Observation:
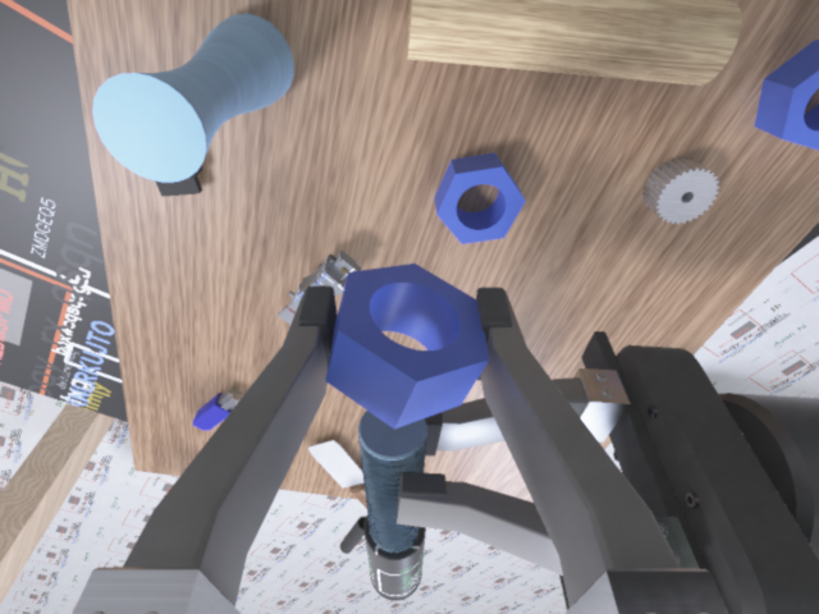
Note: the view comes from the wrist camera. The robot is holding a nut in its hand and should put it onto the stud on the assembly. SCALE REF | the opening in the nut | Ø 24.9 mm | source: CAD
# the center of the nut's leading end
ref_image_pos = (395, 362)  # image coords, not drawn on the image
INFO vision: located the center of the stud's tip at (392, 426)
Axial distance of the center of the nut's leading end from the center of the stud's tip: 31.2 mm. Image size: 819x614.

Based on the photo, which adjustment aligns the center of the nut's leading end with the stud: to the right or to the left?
left
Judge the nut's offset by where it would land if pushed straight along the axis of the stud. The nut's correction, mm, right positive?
-1.5 mm
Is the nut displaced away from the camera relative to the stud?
Yes
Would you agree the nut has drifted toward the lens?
No
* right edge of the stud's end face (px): (424, 425)
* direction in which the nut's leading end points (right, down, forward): [-0.28, 0.71, 0.65]
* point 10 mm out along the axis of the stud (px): (391, 409)
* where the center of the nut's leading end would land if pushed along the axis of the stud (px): (396, 422)
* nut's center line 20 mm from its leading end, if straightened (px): (395, 313)
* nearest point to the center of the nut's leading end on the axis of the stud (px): (390, 367)
